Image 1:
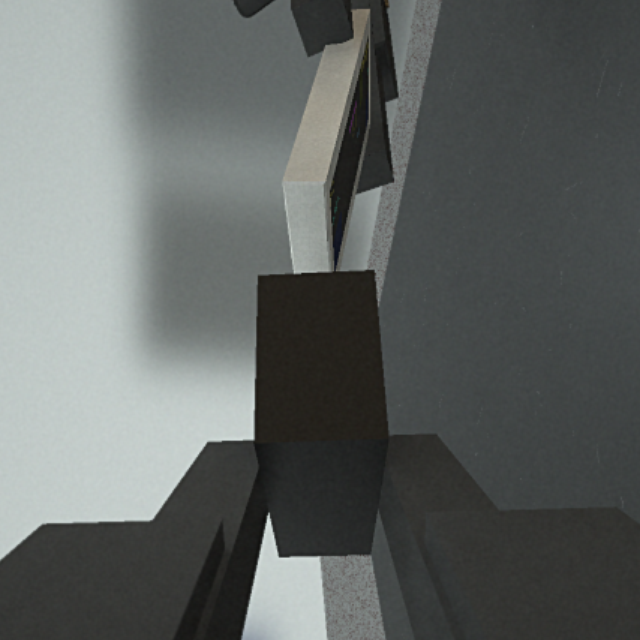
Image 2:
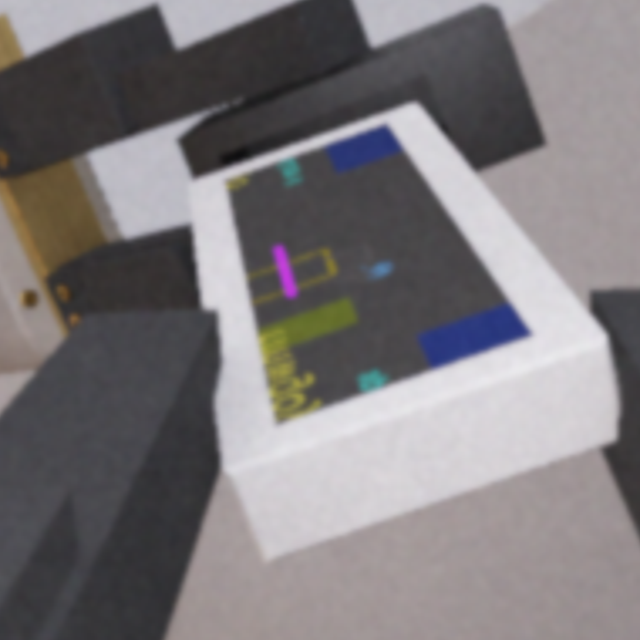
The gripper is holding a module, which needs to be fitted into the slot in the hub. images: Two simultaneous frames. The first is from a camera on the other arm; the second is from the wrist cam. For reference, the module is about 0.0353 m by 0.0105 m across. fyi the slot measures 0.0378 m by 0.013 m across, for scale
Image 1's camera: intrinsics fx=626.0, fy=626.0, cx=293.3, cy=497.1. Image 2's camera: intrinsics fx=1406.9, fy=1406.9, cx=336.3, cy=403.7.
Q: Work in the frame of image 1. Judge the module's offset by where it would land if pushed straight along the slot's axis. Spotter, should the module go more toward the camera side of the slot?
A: No

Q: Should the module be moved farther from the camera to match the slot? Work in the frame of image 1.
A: Yes

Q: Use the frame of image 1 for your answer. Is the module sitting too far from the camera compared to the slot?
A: No

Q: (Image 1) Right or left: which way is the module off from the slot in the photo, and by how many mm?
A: Left, 1.2 mm

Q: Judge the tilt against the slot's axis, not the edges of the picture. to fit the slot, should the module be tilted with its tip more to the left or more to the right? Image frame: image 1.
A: right

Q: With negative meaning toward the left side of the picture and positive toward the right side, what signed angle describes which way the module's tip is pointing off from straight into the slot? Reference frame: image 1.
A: -10°

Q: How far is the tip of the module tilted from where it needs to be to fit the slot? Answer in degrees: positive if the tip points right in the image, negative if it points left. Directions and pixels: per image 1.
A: -10°

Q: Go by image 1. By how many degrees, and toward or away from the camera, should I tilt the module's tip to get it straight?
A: 6 degrees, away from the camera.

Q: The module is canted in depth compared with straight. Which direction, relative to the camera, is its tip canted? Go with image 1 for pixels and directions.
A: Toward the camera
